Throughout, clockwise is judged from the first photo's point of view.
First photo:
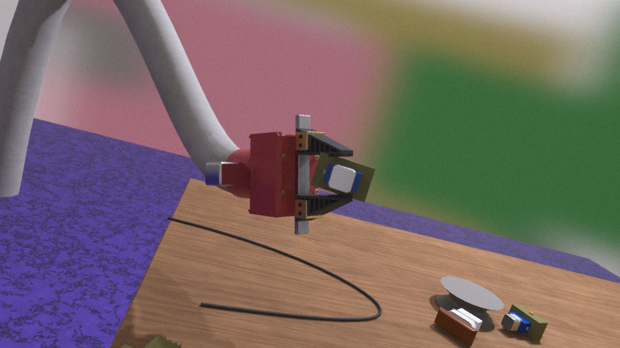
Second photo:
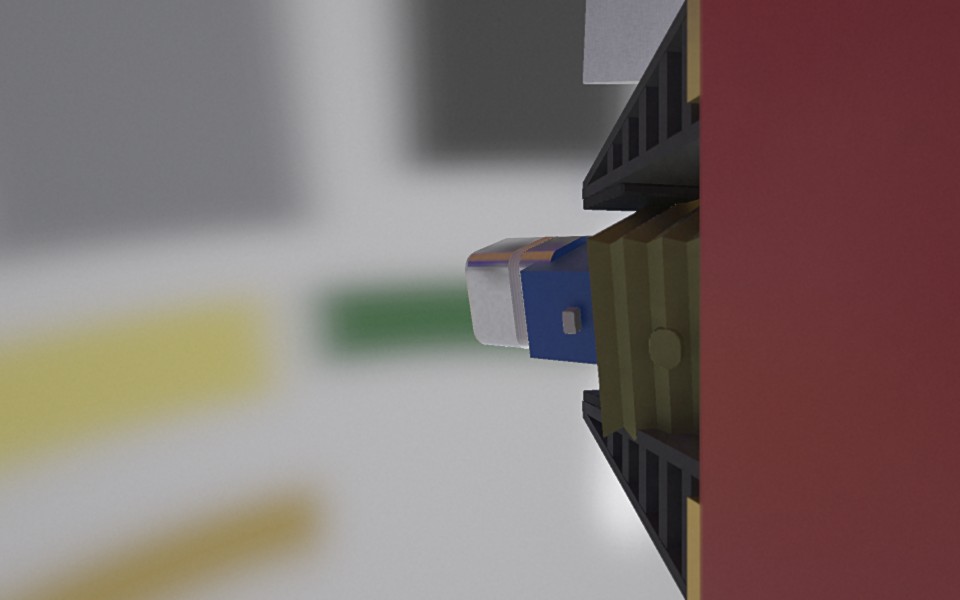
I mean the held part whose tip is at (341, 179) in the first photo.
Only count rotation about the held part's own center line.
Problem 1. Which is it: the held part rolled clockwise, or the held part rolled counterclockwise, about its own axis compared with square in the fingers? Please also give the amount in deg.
17 deg clockwise
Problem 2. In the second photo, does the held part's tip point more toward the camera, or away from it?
away
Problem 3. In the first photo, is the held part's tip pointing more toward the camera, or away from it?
toward
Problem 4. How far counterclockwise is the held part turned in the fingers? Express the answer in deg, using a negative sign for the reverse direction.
-17
